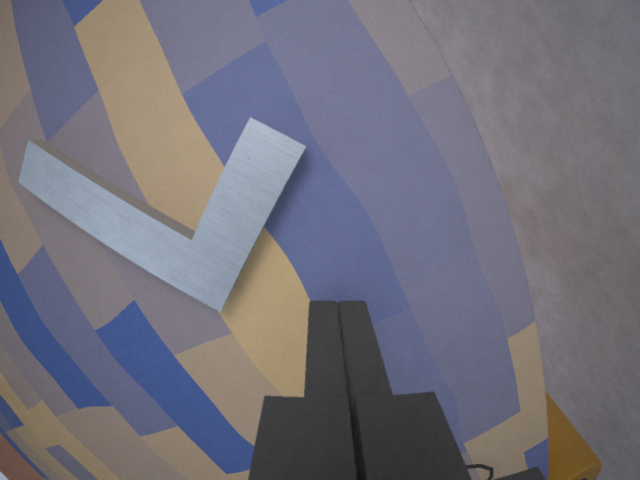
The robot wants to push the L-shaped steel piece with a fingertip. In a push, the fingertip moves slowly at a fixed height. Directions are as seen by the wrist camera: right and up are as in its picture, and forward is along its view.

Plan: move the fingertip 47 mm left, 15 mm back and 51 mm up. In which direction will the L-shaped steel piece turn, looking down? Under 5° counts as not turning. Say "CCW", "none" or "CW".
CCW
